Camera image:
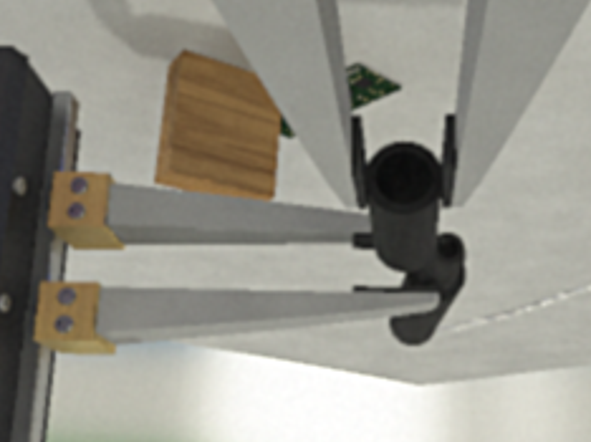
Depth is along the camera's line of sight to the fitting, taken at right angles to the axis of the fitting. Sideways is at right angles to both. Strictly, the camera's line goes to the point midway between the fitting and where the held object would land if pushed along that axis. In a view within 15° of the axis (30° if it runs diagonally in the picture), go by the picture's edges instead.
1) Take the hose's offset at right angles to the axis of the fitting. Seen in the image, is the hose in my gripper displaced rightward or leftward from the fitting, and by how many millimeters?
Leftward, 11.8 mm

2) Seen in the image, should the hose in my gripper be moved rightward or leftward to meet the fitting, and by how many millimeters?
Rightward, 11.8 mm

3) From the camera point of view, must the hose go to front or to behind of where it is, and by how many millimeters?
To behind, 5.1 mm

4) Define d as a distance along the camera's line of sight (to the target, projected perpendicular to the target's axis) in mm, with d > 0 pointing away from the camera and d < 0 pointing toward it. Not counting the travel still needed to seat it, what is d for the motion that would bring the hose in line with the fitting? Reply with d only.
5.1

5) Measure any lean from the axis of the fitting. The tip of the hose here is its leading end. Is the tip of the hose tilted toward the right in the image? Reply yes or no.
yes
